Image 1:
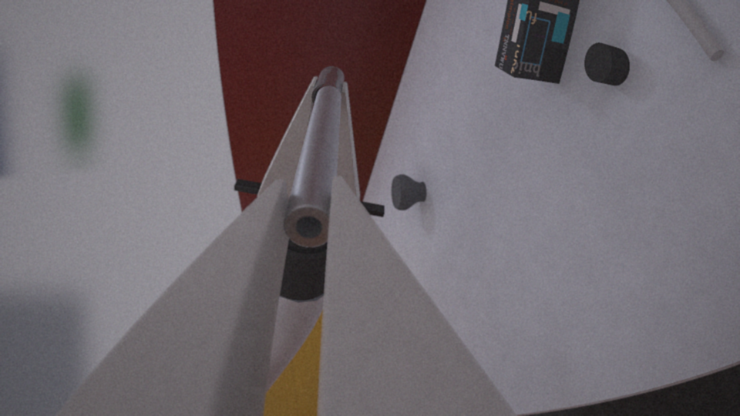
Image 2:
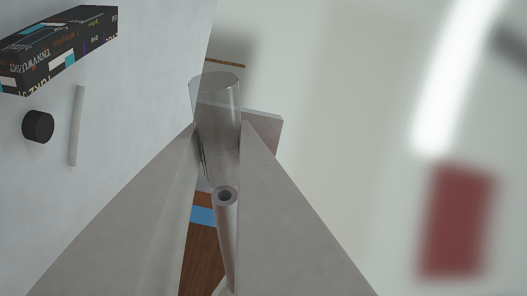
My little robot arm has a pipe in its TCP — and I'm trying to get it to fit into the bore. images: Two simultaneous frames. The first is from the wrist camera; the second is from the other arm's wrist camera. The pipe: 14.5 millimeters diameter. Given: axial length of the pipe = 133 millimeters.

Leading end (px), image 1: (328, 97)
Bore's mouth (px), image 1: (325, 97)
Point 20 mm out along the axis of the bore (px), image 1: (322, 108)
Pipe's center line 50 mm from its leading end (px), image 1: (324, 126)
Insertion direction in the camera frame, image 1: [-0.01, -0.56, 0.83]
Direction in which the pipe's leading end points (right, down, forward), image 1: [-0.05, -0.52, 0.85]
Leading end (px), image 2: (224, 195)
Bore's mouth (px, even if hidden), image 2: (224, 175)
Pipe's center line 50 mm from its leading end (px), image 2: (230, 242)
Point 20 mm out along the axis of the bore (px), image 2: (228, 204)
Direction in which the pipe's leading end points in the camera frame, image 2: [0.03, -0.76, -0.65]
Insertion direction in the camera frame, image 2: [-0.01, -0.79, -0.61]
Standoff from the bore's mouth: 21.7 mm
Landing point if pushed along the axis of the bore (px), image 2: (220, 164)
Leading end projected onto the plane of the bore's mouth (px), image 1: (331, 87)
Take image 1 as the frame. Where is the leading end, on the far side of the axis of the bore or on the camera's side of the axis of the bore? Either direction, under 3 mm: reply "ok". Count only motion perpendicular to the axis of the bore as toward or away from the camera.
Camera's side
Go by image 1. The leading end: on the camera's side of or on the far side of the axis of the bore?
Camera's side
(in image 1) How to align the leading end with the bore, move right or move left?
Left
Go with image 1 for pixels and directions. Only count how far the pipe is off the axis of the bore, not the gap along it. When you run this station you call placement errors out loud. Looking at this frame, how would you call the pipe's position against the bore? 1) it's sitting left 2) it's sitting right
2
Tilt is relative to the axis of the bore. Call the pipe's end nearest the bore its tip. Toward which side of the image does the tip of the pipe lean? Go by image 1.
Left
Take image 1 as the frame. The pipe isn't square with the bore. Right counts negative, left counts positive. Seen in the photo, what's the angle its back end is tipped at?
-2°
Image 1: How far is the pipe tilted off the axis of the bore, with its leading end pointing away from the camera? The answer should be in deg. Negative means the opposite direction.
3
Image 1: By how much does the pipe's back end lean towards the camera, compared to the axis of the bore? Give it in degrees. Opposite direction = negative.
3
